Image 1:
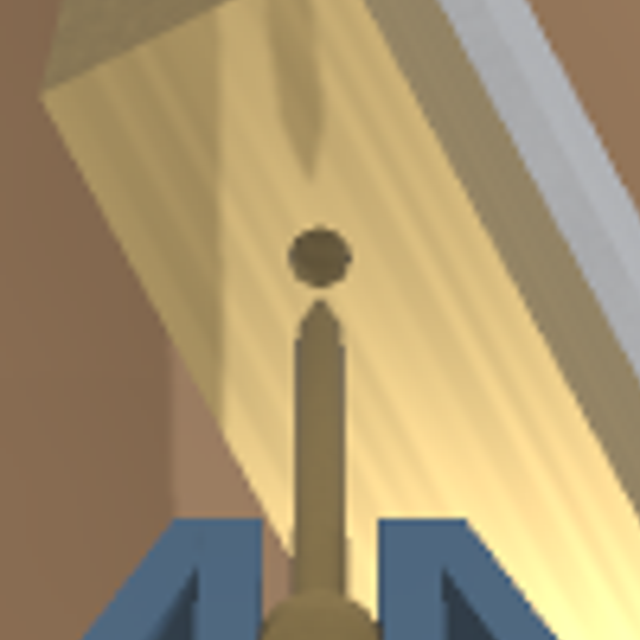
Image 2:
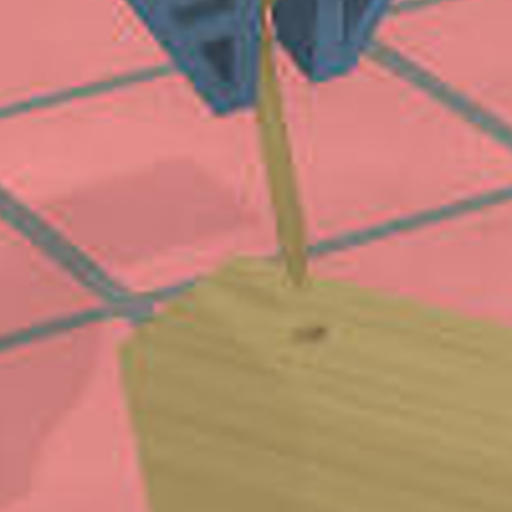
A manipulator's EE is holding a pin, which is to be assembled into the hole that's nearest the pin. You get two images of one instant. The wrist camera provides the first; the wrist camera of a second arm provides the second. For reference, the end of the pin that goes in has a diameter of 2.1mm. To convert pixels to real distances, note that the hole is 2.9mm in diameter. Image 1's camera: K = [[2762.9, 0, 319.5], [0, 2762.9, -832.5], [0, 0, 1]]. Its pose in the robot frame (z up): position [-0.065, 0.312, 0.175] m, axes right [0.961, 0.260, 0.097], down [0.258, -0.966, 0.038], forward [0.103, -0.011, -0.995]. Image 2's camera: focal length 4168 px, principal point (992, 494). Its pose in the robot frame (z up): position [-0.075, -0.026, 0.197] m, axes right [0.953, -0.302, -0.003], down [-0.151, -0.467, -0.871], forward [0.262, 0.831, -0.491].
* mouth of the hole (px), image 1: (319, 257)
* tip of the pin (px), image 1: (319, 299)
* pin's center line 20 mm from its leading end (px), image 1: (319, 563)
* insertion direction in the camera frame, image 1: [0.00, -0.09, 1.00]
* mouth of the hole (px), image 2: (308, 333)
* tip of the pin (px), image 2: (301, 292)
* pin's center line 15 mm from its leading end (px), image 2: (270, 121)
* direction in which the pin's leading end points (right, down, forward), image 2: [0.06, 0.82, 0.57]
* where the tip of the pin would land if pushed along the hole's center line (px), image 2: (309, 333)
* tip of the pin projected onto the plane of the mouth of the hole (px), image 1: (319, 258)

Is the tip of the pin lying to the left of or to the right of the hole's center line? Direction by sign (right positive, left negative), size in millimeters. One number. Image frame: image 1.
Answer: 0
